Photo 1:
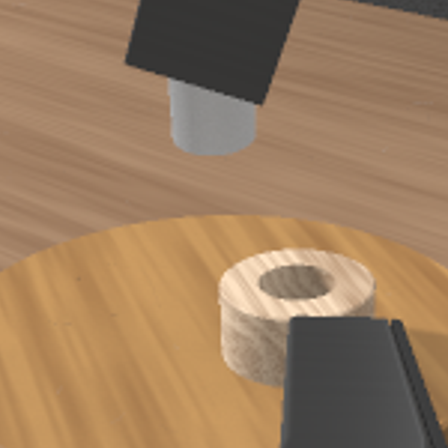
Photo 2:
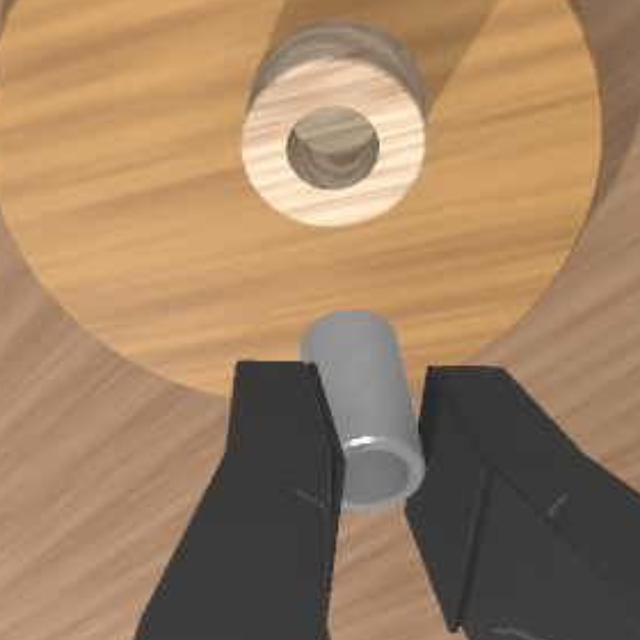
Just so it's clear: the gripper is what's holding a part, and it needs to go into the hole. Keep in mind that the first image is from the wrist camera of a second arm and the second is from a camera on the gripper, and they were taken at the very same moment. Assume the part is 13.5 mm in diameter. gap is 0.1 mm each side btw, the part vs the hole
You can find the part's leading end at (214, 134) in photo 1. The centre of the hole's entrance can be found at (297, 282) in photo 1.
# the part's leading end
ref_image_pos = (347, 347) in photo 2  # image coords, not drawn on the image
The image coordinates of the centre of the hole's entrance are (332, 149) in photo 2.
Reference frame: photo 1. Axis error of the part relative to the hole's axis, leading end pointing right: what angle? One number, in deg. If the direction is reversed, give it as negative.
0

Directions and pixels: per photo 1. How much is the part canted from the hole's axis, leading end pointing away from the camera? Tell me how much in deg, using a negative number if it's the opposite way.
8

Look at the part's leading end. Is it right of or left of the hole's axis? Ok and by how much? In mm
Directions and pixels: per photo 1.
left, 13.5 mm

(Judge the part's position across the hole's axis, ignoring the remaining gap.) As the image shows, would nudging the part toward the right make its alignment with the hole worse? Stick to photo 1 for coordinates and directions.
No

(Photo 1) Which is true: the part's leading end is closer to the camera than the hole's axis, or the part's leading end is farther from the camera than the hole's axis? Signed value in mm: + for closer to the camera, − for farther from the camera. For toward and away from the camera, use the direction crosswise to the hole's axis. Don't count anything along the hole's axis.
4.1
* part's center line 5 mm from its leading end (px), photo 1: (212, 106)
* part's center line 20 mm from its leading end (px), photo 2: (365, 454)
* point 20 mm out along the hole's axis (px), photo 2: (326, 225)
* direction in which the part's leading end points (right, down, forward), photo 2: [-0.01, -0.72, 0.69]
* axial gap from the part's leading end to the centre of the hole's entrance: 29.0 mm
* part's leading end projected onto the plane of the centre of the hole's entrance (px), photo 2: (353, 228)
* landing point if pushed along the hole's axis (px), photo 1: (220, 294)

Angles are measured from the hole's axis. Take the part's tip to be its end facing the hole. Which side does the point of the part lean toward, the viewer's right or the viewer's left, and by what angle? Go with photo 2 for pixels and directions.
The viewer's left, 8°

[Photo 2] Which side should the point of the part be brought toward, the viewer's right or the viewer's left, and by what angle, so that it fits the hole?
The viewer's right, 8°
